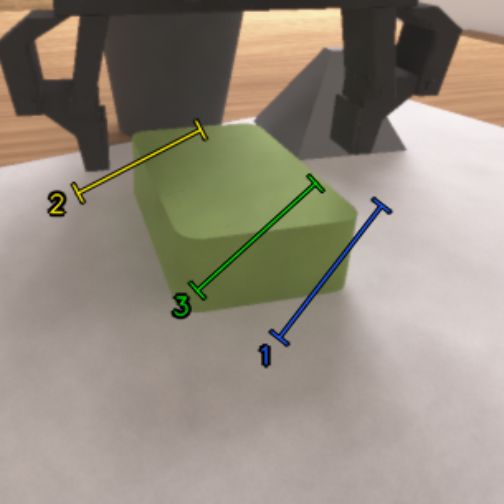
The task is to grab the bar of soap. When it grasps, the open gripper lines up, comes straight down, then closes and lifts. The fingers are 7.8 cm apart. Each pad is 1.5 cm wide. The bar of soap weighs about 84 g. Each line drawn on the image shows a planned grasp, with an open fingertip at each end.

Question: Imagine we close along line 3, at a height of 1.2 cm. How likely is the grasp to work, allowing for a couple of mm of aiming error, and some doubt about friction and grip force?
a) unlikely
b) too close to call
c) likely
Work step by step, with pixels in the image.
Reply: Open fingertips: (197, 290) and (315, 183)
Way in: clear.
The fingers overlap it by 1.2 cm from their tips.
Width at the pads: 6.6 cm
Once gripped, the pads press on it about 25° from head-on.
Weight: about 84 g
Center of mass: (224, 199), 2.3 cm horizontally from the middle of where it's gripped
The pads can hold that.
Answer: c
